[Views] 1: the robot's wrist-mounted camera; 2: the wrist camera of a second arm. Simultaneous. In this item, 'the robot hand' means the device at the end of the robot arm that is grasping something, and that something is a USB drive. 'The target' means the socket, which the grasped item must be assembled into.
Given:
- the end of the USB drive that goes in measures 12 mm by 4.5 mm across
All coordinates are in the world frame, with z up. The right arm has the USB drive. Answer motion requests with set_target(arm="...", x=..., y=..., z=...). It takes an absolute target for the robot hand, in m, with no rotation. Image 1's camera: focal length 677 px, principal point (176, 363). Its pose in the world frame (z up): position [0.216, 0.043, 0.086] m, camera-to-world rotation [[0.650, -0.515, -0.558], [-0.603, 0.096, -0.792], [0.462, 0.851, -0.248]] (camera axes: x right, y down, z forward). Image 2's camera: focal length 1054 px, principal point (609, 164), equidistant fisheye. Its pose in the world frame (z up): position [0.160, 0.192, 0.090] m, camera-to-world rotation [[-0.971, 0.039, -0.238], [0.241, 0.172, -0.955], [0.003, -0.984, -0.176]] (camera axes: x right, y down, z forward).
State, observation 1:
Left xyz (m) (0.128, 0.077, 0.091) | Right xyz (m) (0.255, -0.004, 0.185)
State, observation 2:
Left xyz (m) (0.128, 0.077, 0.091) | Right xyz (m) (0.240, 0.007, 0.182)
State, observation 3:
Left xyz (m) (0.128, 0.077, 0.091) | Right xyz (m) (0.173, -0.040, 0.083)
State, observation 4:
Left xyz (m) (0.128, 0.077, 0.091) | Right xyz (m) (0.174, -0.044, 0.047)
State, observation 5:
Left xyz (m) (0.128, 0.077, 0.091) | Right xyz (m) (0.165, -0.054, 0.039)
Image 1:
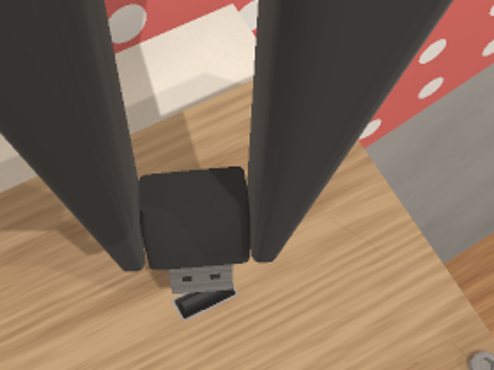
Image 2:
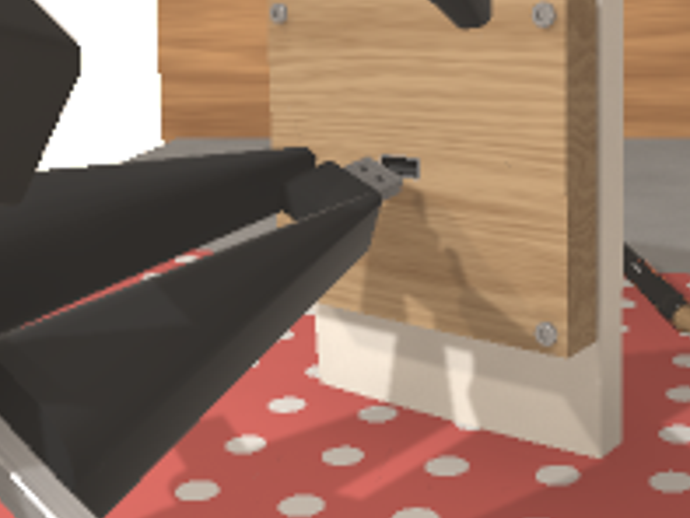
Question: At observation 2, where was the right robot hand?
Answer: (0.240, 0.007, 0.182)
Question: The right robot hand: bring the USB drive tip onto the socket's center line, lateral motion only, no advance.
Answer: set_target(arm="right", x=0.165, y=-0.054, z=0.040)
